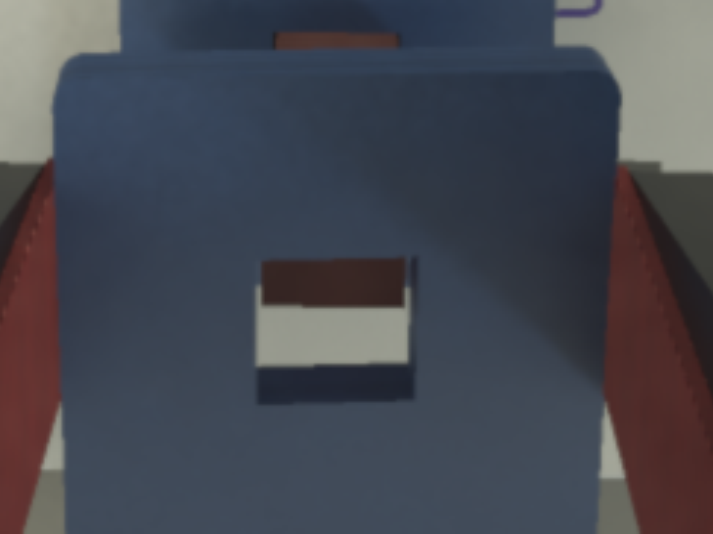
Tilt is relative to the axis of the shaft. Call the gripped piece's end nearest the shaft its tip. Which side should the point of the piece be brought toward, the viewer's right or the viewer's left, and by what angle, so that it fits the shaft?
The viewer's right, 4°
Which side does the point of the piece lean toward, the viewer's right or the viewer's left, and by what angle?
The viewer's left, 4°
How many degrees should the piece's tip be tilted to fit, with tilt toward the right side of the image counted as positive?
4°
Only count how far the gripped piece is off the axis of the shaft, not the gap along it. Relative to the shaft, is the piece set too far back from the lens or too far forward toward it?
Too far back from the lens, 3.4 mm.
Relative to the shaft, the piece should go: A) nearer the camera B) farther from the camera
A
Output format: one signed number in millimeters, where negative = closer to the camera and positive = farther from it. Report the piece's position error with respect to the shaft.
3.4
